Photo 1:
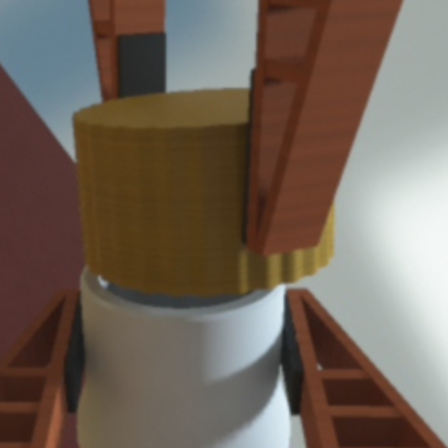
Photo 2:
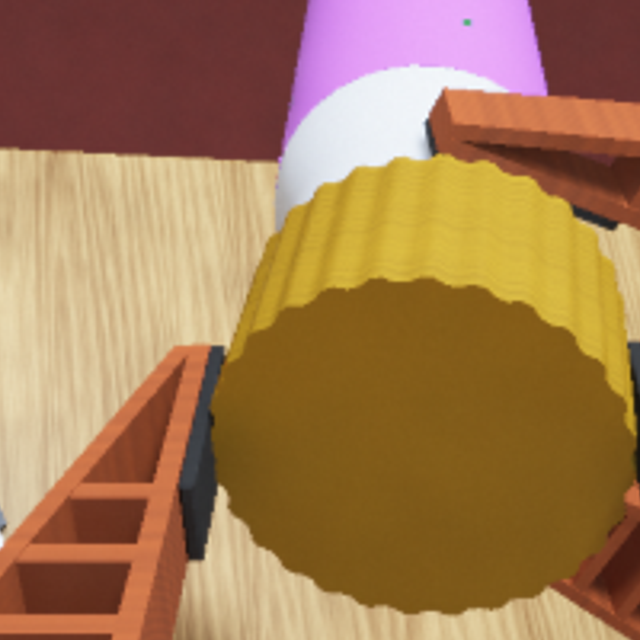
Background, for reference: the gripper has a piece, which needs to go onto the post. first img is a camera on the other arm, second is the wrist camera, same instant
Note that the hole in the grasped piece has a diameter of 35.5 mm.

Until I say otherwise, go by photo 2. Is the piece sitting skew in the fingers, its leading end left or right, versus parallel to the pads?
Right
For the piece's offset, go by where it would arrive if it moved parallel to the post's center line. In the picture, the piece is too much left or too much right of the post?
Too much right
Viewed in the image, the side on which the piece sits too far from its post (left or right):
Right
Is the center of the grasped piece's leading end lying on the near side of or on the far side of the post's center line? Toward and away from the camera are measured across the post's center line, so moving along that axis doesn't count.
Near side
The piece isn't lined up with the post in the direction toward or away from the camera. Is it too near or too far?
Too near
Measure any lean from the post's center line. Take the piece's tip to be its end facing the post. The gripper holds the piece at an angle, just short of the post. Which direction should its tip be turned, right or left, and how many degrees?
Left, 5 degrees
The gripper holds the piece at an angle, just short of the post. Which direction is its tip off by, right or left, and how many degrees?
Right, 5 degrees
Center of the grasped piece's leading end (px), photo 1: [206, 251]
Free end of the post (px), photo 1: [181, 271]
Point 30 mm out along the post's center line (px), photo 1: [179, 91]
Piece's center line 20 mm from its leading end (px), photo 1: [202, 130]
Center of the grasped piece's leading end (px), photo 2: [434, 321]
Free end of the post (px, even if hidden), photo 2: [421, 334]
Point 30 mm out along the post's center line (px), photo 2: [424, 511]
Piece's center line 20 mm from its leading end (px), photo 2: [420, 434]
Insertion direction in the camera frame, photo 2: [0.06, -0.52, 0.85]
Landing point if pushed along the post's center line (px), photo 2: [433, 304]
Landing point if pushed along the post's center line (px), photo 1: [206, 269]
